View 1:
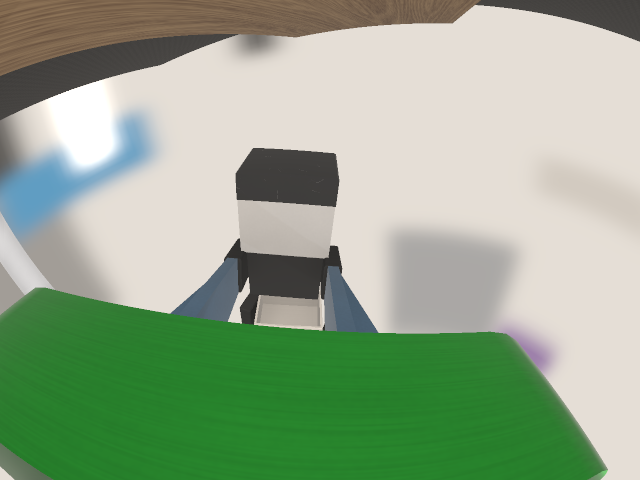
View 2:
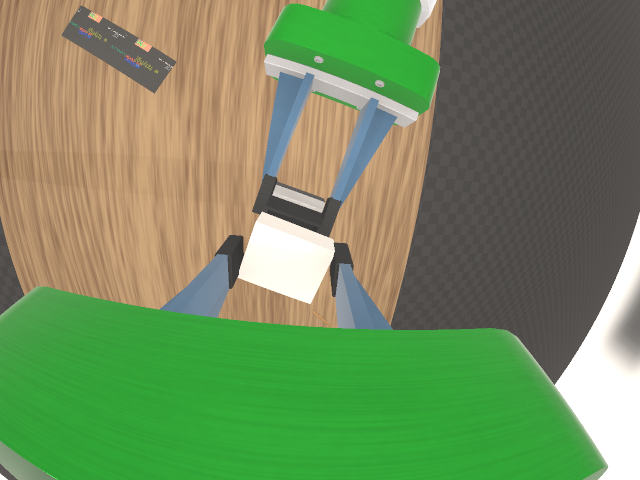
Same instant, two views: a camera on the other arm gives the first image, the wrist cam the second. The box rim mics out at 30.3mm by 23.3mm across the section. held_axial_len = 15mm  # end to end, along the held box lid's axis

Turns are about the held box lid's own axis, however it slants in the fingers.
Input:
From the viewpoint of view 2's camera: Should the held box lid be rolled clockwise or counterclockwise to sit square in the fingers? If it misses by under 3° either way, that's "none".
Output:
counterclockwise

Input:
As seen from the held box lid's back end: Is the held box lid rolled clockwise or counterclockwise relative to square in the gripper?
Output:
clockwise

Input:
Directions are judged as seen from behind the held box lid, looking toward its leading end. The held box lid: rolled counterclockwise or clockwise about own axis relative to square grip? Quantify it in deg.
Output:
18.0° clockwise

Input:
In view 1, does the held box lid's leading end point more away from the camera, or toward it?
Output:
toward
